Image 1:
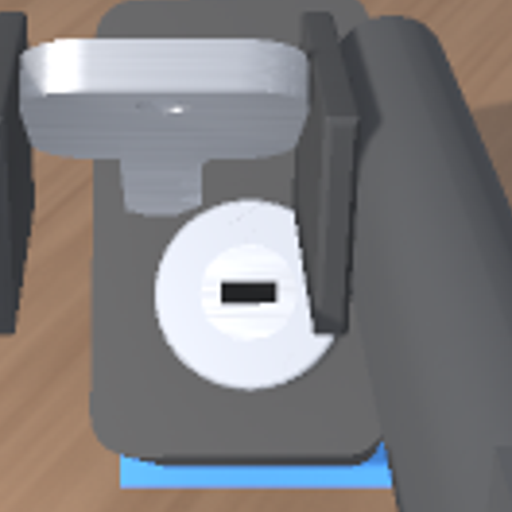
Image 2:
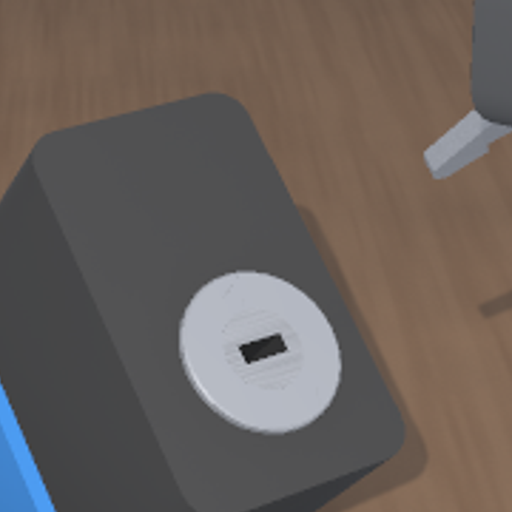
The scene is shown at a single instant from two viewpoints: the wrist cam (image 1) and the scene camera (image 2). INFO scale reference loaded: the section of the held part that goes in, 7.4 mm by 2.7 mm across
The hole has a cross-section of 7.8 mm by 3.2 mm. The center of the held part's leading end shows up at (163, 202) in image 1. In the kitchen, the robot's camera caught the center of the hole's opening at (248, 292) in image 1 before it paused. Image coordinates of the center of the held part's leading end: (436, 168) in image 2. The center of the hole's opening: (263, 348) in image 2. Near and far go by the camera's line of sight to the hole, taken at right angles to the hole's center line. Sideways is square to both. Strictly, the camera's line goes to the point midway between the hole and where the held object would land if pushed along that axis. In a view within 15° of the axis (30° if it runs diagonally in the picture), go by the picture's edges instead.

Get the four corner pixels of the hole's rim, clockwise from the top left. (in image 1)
(220, 281), (276, 280), (276, 303), (220, 304)
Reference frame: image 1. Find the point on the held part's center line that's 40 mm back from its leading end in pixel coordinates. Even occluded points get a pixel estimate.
(163, 94)
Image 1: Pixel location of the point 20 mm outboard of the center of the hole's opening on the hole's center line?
(236, 269)
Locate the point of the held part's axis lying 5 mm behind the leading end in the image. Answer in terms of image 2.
(460, 149)
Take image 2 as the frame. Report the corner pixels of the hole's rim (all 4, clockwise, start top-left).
(237, 346), (279, 332), (288, 350), (246, 364)
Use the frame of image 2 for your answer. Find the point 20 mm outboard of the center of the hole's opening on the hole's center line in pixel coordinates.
(318, 296)
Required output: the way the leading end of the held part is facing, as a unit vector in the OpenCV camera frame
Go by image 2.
[-0.39, 0.47, 0.79]
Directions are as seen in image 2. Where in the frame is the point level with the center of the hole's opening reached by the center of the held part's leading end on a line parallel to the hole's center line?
(242, 354)
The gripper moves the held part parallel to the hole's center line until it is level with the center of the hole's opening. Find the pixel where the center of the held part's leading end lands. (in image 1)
(220, 292)
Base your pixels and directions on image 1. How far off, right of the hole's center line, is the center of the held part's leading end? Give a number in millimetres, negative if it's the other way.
-3.9
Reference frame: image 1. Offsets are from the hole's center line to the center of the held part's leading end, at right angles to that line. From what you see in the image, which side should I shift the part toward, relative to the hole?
The right
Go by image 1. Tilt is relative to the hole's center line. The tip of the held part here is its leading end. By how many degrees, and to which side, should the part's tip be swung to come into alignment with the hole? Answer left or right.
7 degrees, right
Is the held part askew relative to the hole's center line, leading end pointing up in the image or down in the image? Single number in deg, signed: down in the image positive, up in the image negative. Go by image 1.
0
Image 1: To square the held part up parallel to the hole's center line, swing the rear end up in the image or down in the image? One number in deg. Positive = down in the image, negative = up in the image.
0
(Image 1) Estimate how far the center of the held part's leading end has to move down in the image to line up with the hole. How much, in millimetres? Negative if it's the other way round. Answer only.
0.1
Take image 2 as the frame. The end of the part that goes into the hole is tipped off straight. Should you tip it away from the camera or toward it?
away
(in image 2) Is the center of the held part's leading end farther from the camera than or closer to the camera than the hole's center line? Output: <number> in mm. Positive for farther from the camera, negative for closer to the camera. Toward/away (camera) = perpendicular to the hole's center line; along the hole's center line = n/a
-3.6
